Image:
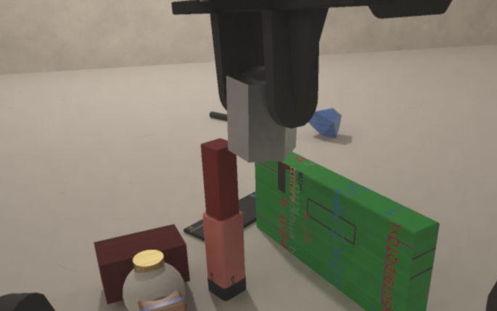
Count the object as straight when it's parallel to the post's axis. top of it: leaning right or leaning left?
right
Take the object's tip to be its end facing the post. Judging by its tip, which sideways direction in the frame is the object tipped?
Left
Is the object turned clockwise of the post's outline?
Yes.
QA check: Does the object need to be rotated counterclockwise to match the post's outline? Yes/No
Yes
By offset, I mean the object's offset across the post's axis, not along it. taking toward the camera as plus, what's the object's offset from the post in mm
+13.6 mm
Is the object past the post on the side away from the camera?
No
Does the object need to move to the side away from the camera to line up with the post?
Yes
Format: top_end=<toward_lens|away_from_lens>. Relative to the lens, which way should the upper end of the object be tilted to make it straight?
top_end=away_from_lens
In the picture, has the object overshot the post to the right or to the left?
It has overshot to the right.
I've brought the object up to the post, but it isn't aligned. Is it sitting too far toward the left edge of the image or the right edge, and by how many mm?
The right edge, 20.6 mm
